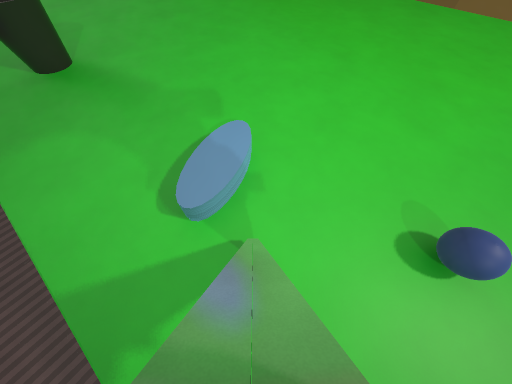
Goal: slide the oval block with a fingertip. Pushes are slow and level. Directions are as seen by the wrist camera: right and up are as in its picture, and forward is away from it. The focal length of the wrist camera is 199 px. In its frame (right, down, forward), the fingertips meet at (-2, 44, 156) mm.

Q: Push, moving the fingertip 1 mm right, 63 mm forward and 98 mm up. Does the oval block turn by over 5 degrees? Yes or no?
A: No
